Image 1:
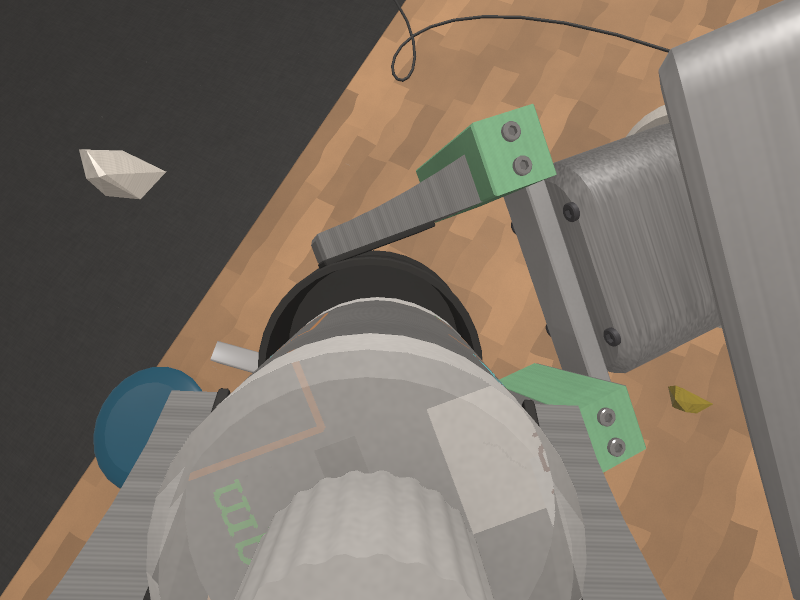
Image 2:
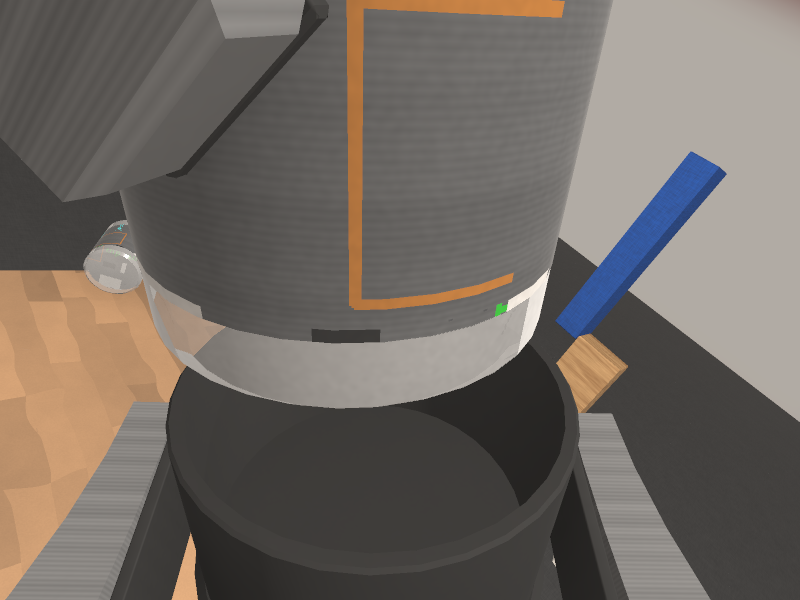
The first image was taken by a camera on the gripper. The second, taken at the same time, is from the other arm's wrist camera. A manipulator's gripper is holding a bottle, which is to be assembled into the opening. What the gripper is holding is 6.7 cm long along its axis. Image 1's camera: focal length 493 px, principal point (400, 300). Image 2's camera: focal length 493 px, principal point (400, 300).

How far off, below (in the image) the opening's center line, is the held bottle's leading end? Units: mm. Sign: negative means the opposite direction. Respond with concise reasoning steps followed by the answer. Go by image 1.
Leading end at (378, 399), opening at (371, 370)
Gap along the axis ≈ 13.3 mm
Pushed straight in, it lands at (379, 381)
Its miss has a component of 11.3 px toward the bottom of the picture
Scale that way ≈ 4.32 px/mm
Offset = 11.3 / 4.32 = 2.6 mm
=> 2.6
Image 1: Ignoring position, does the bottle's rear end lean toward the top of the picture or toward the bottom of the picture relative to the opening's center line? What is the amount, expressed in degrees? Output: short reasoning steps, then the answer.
Leading end at (378, 399)
50 mm back along its center line: (370, 549)
If it were straight, that would be at (370, 549)
The difference has a component of 0.0 px toward the bottom of the picture
At about 9.53 px/mm, that's 0.0 / 9.53 = 0.0 mm
Its rear end leans asin(0.0 / 50) = 0° that way
=> 0°
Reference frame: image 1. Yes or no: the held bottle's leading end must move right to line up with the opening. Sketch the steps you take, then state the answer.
Leading end at (378, 399), opening at (371, 370)
Gap along the axis ≈ 13.3 mm
Pushed straight in, it lands at (379, 381)
Its miss has a component of 8.3 px right
Scale that way ≈ 4.42 px/mm
Offset = 8.3 / 4.42 = 1.9 mm
=> no
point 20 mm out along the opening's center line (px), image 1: (367, 396)
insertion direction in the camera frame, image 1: [-0.03, -0.10, 0.99]
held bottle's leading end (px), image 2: (353, 293)
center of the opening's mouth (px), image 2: (377, 378)
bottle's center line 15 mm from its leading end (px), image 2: (352, 163)
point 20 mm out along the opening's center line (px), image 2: (381, 238)
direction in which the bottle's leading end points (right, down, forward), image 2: [-0.05, 0.85, 0.52]
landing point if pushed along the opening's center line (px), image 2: (353, 382)
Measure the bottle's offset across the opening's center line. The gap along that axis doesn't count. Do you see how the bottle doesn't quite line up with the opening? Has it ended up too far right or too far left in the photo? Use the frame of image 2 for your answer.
It's ended up too far left.
